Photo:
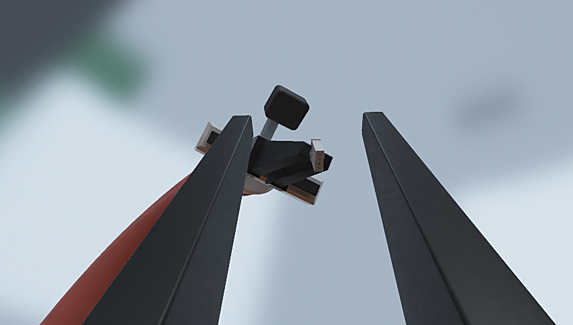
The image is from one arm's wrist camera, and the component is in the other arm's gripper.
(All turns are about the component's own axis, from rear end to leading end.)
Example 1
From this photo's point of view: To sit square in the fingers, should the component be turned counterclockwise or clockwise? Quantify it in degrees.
clockwise, 31°
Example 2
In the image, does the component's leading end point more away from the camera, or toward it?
toward
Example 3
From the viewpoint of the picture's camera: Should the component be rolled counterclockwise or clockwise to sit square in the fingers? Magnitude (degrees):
clockwise, 31°
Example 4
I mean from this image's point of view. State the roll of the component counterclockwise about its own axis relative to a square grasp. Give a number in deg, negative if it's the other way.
31
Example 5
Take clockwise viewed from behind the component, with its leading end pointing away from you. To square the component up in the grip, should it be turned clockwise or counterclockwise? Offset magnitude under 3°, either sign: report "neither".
counterclockwise
